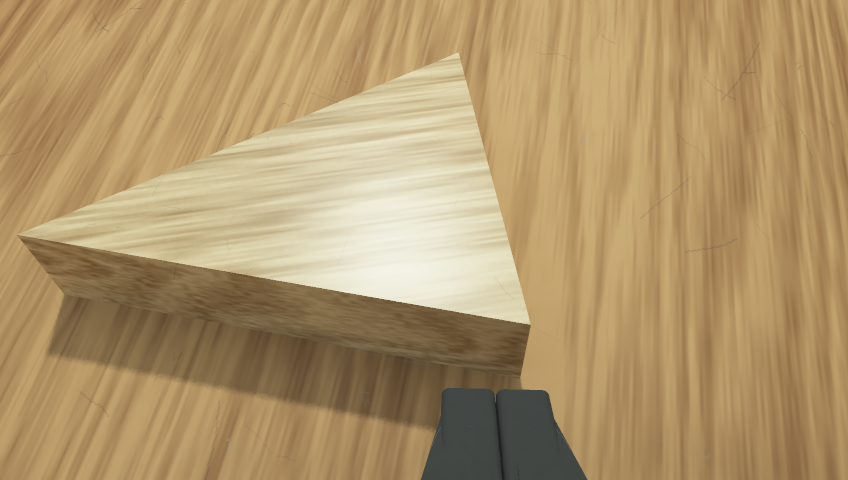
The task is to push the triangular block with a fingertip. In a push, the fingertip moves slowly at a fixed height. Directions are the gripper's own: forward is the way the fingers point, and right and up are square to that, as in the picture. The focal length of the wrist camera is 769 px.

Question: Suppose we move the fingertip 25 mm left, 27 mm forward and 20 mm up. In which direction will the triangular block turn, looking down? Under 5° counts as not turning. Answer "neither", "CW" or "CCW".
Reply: CCW
